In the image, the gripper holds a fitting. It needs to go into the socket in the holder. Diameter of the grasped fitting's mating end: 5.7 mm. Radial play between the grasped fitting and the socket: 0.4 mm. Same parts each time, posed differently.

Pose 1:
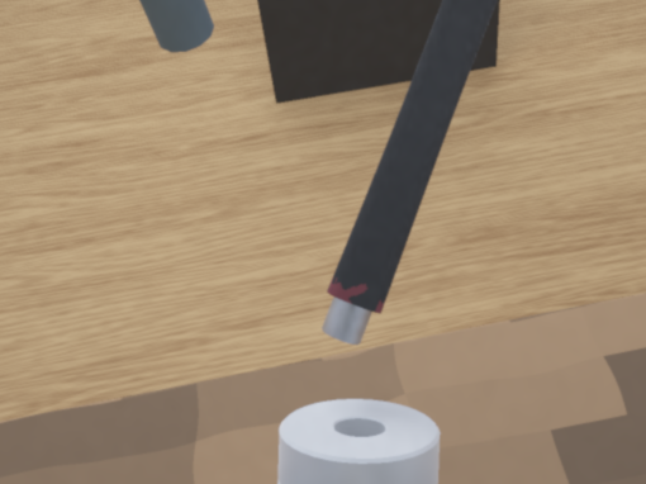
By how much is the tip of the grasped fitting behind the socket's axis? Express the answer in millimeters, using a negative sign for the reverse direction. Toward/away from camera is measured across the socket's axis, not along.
10.0

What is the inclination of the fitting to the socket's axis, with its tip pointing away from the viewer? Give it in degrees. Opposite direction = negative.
-5.5

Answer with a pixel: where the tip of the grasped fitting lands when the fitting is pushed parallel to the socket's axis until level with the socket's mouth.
(338, 397)

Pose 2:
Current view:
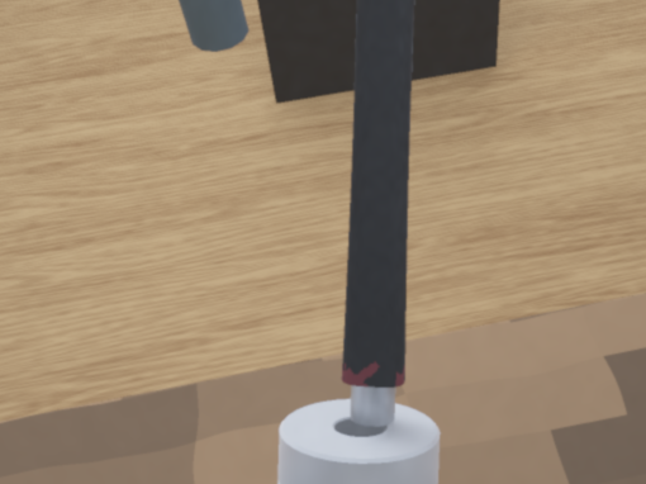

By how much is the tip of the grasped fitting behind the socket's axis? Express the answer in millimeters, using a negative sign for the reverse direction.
1.0

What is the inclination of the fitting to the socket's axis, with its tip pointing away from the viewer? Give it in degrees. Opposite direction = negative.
-0.6

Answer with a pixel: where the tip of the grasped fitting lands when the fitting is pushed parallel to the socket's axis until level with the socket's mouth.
(372, 423)
